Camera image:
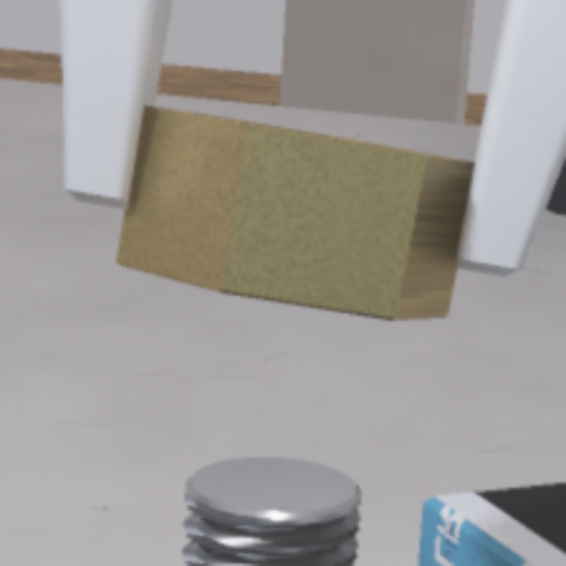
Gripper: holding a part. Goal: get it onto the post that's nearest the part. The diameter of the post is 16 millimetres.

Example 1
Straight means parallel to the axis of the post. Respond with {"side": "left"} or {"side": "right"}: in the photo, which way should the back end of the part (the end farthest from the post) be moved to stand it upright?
{"side": "left"}
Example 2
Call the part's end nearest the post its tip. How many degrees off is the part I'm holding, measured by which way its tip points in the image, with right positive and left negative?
-7°
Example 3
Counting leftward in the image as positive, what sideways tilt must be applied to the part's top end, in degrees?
7°
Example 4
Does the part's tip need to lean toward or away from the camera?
It needs to lean away from the camera.
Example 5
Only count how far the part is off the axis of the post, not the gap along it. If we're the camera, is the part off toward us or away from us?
away from us
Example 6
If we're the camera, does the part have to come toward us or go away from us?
toward us
